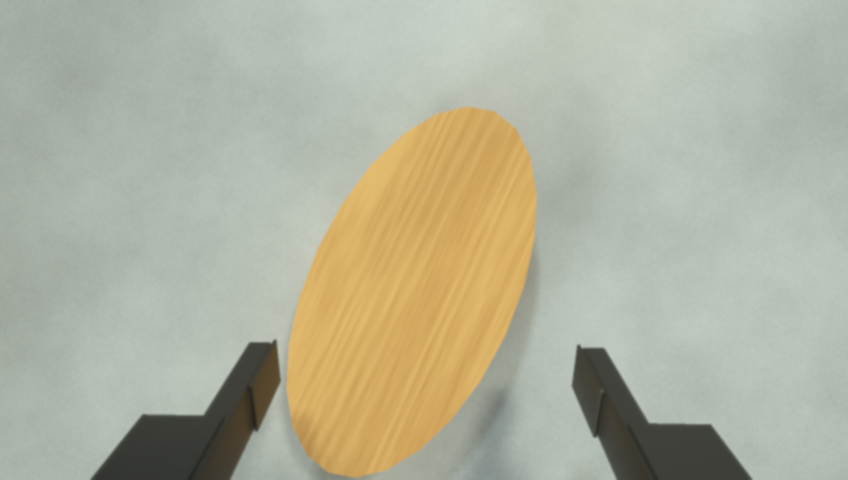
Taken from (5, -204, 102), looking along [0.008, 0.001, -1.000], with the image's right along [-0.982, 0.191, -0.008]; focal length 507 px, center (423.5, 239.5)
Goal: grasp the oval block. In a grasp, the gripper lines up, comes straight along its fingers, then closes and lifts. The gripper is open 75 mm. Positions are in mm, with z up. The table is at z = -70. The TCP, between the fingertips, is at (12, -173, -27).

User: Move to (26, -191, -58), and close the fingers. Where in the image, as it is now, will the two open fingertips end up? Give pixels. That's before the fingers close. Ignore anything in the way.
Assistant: (253, 291) and (491, 295)

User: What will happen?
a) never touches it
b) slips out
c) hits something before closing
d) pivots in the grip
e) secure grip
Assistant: c
